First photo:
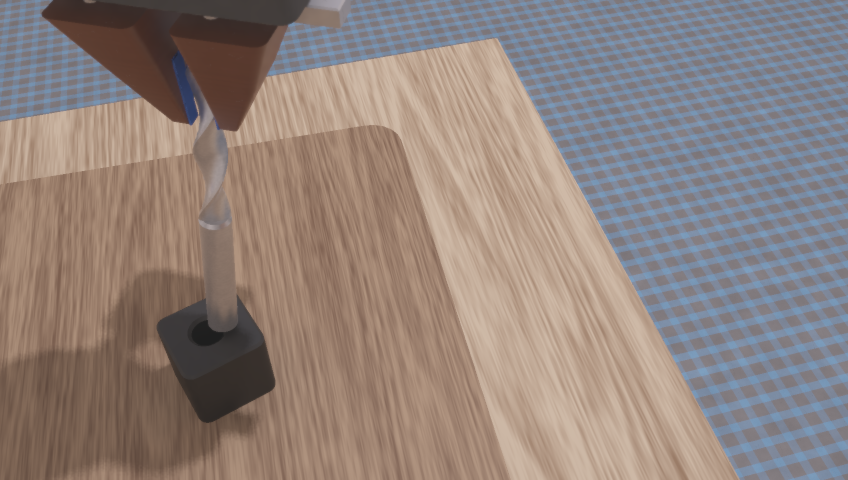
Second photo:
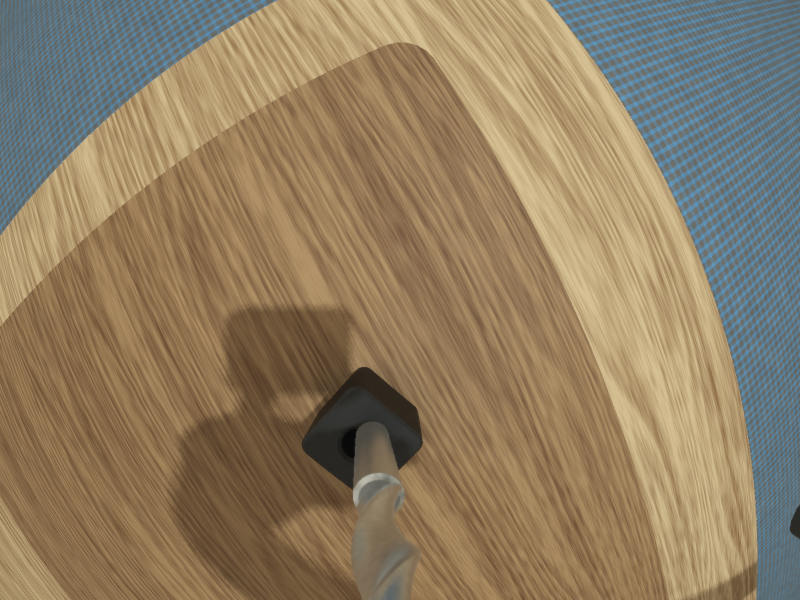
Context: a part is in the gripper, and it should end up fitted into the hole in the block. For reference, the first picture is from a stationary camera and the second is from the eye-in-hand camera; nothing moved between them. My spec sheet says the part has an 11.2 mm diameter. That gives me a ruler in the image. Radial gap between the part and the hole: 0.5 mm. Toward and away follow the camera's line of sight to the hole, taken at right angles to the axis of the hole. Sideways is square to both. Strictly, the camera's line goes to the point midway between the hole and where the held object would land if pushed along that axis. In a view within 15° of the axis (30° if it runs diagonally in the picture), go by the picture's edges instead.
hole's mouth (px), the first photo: x=207, y=330
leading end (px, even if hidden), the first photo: x=223, y=323
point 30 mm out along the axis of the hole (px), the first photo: x=189, y=280
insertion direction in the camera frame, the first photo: [0.02, 0.67, 0.74]
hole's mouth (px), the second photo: x=358, y=446
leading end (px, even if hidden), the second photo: x=372, y=436
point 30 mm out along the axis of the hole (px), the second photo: x=348, y=488
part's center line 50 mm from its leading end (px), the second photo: x=378, y=492
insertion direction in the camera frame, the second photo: [-0.01, -0.05, 1.00]
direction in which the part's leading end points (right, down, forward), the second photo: [-0.09, 0.08, 0.99]
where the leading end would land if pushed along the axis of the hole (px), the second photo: x=372, y=435
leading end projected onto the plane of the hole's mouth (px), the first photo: x=223, y=324
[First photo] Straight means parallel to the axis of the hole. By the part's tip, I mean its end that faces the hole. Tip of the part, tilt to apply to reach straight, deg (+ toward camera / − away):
-2.9°
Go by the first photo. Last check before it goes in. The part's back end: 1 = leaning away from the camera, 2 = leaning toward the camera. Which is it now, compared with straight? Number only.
1
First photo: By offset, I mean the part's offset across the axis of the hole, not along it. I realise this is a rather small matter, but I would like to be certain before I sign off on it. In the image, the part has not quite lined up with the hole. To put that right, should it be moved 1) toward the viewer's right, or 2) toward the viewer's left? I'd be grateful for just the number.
2
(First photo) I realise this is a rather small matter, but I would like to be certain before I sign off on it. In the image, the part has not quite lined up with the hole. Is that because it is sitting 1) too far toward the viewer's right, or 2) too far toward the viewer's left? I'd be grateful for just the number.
1
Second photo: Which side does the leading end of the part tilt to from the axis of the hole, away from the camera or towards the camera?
away
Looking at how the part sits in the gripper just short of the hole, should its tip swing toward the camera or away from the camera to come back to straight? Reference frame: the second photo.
Its tip should swing 8.5° toward the camera.
